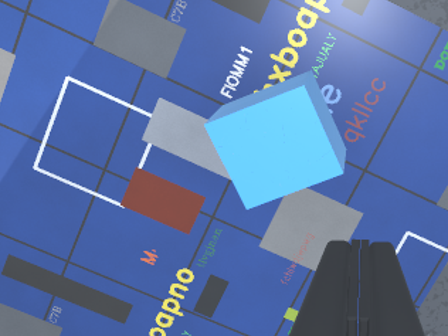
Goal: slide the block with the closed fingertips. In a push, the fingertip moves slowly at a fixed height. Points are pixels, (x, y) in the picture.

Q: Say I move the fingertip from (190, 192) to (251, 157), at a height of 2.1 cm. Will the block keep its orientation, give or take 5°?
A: Yes.
